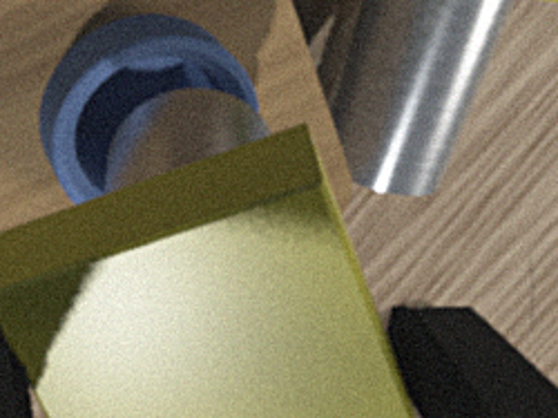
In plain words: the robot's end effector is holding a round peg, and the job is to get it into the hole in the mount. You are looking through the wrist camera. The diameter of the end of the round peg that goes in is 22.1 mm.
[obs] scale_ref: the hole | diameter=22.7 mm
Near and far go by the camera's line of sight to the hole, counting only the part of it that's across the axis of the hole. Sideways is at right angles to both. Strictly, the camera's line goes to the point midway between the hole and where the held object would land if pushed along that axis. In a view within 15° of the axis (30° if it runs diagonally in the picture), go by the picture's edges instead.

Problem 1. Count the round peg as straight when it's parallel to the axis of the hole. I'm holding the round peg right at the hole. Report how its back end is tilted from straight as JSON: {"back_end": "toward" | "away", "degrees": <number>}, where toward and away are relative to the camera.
{"back_end": "toward", "degrees": 12}

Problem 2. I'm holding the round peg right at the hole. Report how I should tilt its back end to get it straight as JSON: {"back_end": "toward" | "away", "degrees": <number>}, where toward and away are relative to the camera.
{"back_end": "away", "degrees": 12}

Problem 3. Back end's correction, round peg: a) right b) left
a

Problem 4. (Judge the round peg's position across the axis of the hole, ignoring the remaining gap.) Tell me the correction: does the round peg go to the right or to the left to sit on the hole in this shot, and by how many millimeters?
To the left, 1.5 millimeters

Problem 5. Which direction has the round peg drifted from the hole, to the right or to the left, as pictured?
It has drifted to the right.

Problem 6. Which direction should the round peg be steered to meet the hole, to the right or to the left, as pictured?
It should be steered to the left.
